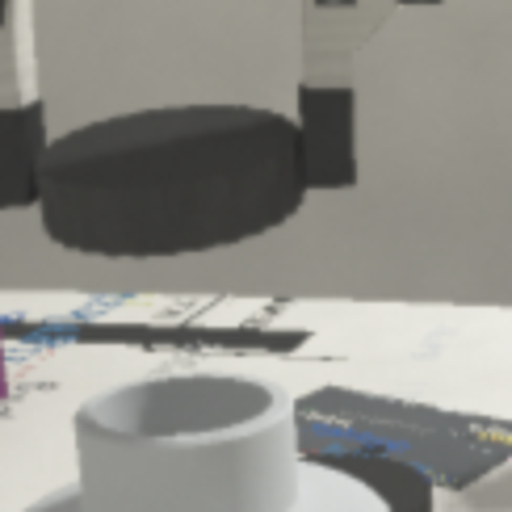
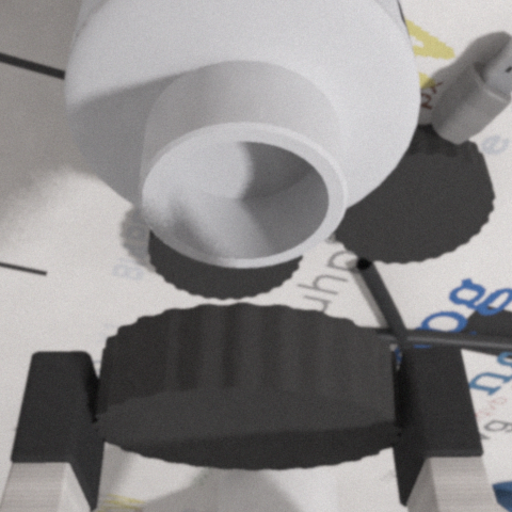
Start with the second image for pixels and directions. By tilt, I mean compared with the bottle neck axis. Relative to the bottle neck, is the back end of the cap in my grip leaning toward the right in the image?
No

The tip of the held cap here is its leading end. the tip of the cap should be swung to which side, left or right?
left

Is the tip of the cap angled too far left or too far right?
Too far right

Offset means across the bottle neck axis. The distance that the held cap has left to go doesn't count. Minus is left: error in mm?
1.0 mm

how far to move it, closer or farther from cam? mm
farther, 1.8 mm

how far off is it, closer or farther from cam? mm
closer, 1.8 mm

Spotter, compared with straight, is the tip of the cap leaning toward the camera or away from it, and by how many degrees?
Toward the camera, 11°

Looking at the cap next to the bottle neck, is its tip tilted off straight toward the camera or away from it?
Its tip is tilted off toward the camera.

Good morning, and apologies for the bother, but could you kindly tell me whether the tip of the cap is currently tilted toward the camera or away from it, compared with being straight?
Toward
